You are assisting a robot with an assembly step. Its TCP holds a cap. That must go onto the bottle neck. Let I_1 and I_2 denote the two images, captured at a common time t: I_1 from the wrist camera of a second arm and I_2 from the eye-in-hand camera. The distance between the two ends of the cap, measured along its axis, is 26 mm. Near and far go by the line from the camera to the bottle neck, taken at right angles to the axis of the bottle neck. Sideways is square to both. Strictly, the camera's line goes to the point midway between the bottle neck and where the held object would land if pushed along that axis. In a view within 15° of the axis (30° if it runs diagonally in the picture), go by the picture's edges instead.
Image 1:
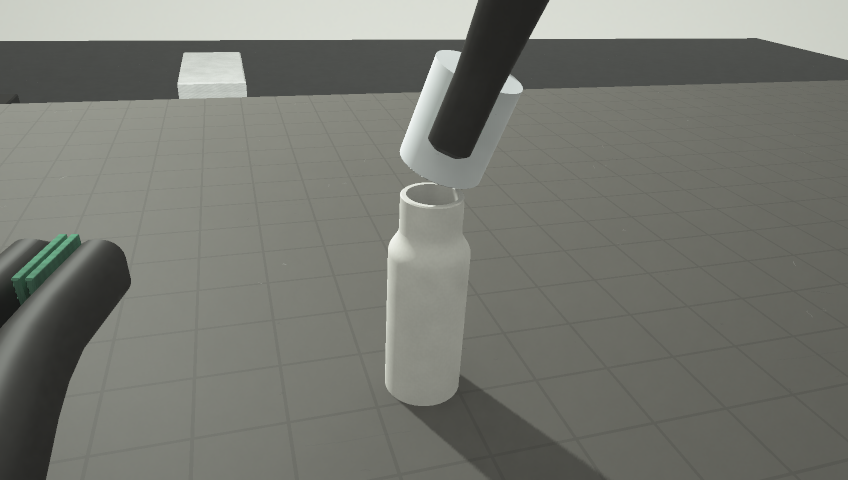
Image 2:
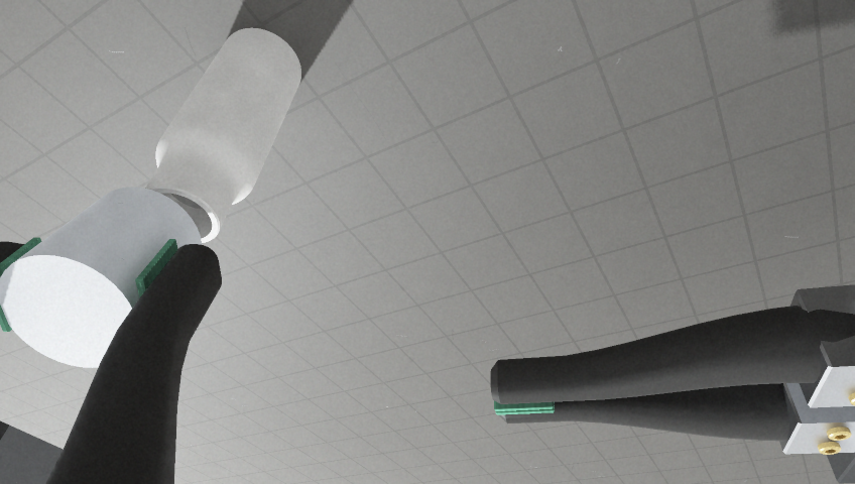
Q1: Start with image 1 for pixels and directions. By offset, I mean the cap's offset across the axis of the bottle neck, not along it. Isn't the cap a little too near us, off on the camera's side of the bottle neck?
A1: No
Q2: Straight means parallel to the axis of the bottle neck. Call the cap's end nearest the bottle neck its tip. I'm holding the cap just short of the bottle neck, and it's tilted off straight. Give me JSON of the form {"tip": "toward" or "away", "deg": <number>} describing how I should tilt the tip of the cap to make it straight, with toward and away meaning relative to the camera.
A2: {"tip": "toward", "deg": 5}
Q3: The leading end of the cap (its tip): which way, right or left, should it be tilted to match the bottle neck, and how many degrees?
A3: Right, 18°
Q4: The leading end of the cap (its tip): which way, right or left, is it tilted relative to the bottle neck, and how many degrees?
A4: Left, 18°
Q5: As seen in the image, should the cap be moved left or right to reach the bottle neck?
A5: Left
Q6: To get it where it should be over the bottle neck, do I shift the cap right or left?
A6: left
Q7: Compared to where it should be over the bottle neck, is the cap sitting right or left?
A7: right
